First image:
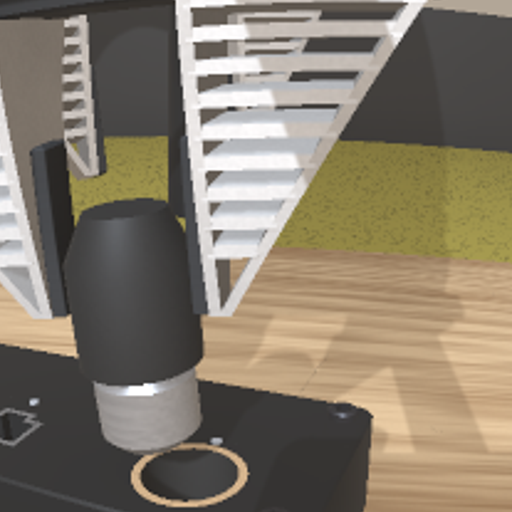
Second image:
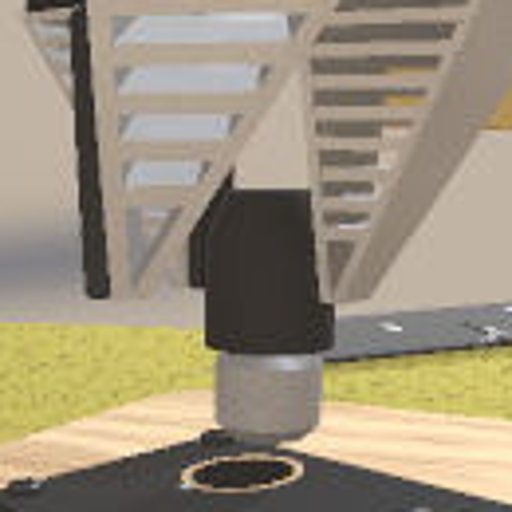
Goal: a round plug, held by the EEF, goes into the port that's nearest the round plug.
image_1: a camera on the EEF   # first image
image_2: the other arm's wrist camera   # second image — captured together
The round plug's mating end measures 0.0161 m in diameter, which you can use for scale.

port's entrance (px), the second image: (242,472)
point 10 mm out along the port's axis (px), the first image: (186,419)

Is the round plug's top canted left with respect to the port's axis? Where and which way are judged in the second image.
no

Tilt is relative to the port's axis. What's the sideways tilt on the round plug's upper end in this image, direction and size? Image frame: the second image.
Right, 4°
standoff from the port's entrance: 6.7 mm
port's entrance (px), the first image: (189,473)
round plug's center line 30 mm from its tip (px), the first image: (128,256)
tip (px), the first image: (153,435)

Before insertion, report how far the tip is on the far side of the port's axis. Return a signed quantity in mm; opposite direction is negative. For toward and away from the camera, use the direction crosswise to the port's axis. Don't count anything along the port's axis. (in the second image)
-3.4
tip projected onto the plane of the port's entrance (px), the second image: (271,476)
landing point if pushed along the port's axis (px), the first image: (156,471)
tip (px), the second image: (268,434)
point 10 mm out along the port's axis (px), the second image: (237,410)
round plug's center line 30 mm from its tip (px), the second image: (270,237)

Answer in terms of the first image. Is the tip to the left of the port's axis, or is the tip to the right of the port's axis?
left

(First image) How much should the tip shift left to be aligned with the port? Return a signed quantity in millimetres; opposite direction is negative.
-5.4
